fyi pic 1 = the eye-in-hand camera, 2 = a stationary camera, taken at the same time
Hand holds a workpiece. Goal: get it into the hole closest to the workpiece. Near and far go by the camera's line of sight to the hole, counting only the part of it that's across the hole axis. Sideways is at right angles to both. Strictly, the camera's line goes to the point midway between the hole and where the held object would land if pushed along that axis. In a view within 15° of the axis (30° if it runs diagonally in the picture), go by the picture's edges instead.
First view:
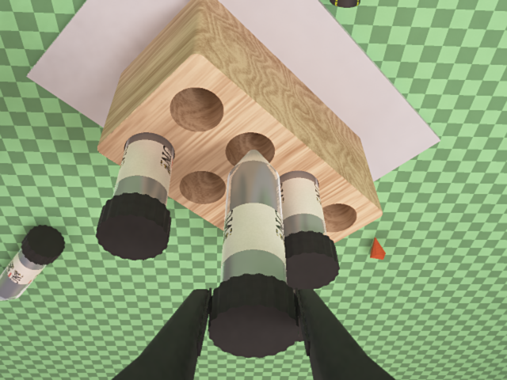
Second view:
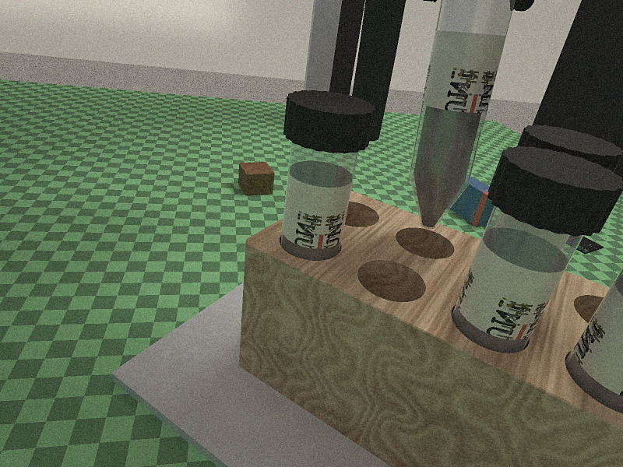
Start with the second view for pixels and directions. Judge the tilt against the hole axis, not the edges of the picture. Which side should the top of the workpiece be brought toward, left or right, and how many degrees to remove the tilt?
Right, 4°

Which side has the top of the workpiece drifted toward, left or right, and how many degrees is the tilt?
Left, 4°

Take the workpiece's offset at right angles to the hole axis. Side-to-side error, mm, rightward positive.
-0.8 mm

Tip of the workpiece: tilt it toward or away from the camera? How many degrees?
Away, 3°

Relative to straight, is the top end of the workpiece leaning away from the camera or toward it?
It leans 3 degrees away from the camera.

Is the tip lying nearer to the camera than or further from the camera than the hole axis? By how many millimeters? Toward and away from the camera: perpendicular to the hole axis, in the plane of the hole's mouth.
4.1 mm further

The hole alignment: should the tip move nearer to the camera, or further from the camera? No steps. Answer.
nearer

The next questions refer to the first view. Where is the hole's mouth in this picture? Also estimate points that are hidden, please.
(250,152)

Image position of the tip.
(253,154)

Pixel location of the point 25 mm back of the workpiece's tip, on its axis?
(253,182)

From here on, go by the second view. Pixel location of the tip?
(428,226)

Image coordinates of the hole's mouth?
(424,242)

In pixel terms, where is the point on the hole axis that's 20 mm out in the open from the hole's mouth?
(436,205)

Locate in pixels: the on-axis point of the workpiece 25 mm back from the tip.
(438,176)

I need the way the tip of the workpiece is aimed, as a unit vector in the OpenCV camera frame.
[-0.08, 0.90, 0.44]

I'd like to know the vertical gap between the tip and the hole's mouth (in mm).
6.7

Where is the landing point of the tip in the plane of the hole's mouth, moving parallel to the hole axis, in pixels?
(424,238)

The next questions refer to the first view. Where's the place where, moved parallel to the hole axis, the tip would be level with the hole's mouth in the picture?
(253,146)
